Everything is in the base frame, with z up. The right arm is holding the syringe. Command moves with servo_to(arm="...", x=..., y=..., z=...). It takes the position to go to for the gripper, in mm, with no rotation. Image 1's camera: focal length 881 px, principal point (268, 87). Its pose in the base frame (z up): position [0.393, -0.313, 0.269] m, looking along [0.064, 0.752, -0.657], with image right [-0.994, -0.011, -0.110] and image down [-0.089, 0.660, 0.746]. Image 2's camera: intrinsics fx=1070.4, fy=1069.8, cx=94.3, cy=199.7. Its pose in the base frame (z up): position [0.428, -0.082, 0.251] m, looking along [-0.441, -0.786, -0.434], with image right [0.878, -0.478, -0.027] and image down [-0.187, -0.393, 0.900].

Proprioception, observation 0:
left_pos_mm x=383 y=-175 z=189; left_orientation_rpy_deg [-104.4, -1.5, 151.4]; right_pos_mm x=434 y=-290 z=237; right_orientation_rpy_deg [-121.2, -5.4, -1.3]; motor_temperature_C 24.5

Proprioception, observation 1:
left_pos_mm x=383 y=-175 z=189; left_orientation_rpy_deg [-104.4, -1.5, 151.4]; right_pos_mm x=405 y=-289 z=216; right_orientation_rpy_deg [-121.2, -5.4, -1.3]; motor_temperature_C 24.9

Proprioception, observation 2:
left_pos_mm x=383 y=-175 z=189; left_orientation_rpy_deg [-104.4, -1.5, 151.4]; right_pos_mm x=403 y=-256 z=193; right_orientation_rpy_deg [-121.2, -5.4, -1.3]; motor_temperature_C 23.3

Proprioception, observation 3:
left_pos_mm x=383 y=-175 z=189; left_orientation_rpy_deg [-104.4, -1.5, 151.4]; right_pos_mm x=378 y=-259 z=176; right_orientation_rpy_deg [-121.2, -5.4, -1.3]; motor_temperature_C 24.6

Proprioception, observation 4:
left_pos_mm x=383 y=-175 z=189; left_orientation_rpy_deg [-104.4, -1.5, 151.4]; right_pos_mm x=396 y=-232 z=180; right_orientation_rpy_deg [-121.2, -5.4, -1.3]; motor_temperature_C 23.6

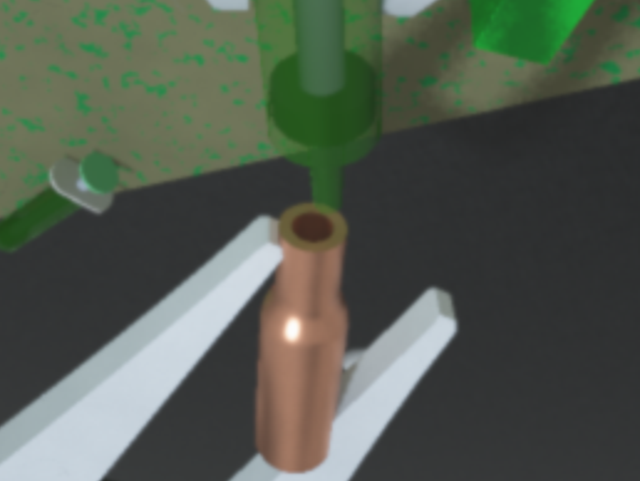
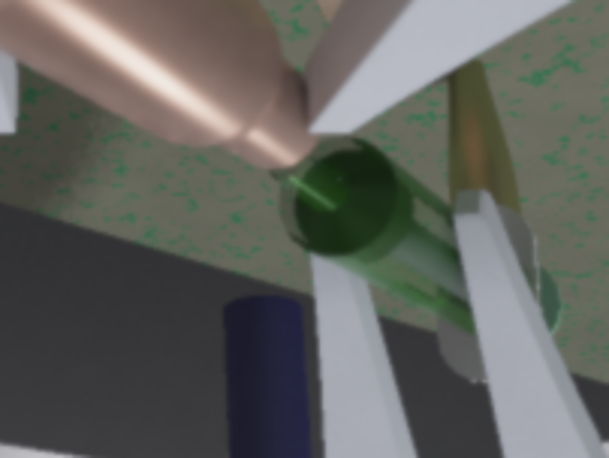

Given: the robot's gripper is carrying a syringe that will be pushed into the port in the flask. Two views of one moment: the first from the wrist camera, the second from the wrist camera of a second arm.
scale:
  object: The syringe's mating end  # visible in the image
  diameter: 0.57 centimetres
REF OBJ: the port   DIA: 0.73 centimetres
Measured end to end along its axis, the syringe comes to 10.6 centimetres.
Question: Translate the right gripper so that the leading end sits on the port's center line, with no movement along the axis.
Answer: servo_to(arm="right", x=398, y=-231, z=177)

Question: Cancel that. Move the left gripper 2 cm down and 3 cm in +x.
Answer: servo_to(arm="left", x=413, y=-175, z=169)
